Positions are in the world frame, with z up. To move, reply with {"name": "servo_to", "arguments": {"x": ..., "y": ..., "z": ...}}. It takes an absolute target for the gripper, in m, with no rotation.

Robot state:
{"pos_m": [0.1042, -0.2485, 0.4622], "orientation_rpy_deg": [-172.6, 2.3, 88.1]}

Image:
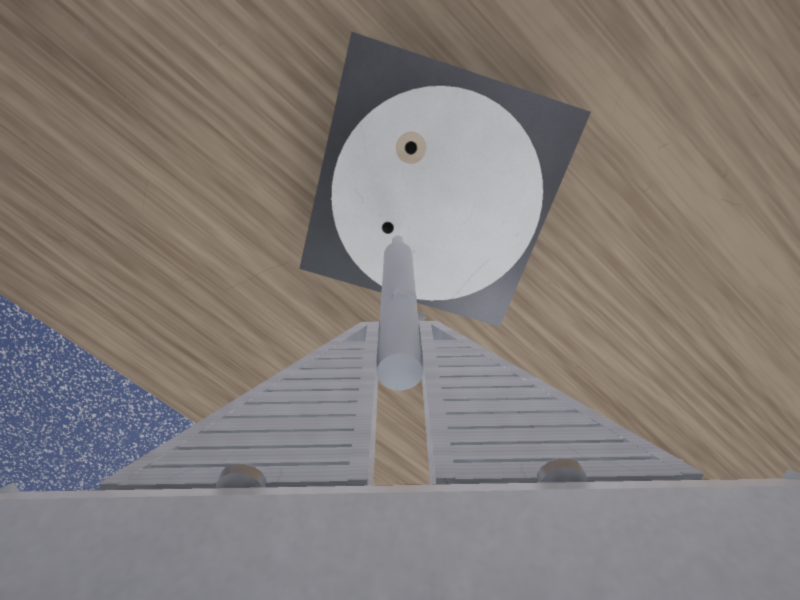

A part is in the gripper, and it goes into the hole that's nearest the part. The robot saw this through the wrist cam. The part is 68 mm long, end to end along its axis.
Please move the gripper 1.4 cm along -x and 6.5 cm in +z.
{"name": "servo_to", "arguments": {"x": 0.0902, "y": -0.2485, "z": 0.5272}}
